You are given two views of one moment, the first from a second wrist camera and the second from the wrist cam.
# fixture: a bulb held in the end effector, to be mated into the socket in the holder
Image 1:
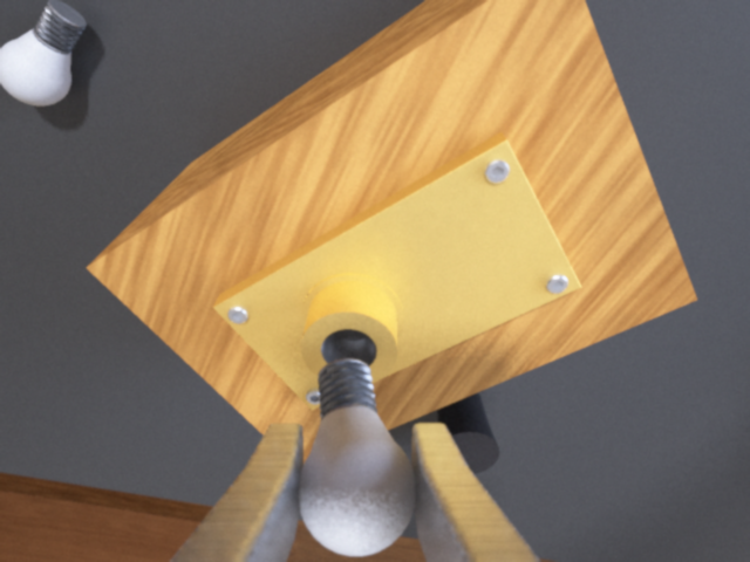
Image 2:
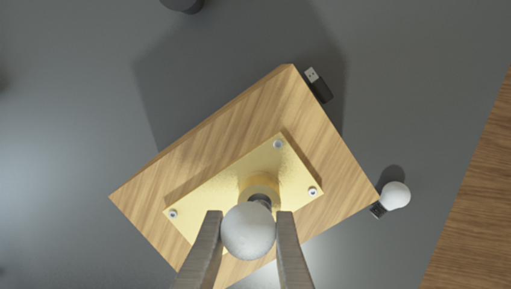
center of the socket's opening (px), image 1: [349, 351]
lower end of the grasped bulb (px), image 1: [344, 373]
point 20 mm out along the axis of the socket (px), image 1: [343, 406]
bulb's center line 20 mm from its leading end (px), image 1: [352, 446]
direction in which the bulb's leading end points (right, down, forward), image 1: [-0.14, -0.70, 0.70]
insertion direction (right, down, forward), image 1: [0.02, -0.52, 0.86]
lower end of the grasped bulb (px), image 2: [260, 211]
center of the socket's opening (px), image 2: [259, 204]
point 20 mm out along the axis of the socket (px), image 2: [258, 223]
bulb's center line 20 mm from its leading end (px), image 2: [253, 223]
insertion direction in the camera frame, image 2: [0.03, -0.26, 0.97]
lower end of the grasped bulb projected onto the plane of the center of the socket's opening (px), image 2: [260, 204]
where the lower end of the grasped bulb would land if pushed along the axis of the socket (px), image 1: [346, 352]
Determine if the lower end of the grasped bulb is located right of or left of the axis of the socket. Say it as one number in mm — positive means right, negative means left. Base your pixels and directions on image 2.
0.7
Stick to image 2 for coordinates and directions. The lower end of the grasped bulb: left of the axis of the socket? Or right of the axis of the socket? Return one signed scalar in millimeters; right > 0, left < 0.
0.7
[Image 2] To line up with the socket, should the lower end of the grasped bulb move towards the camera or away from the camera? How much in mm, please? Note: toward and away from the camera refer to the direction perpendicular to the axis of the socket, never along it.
0.4 mm away
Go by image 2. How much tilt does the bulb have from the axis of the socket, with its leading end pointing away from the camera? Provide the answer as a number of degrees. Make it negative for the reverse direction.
13
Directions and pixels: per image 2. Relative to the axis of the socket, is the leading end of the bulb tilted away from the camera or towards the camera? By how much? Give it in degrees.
13 deg away
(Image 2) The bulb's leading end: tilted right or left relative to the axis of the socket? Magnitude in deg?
10 deg right
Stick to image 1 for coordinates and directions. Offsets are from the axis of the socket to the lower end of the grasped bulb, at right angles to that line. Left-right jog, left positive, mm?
-0.7 mm
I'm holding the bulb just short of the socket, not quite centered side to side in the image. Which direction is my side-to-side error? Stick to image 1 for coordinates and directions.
Leftward.
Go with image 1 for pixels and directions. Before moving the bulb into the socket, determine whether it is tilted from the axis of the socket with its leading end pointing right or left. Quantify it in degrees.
11 deg left
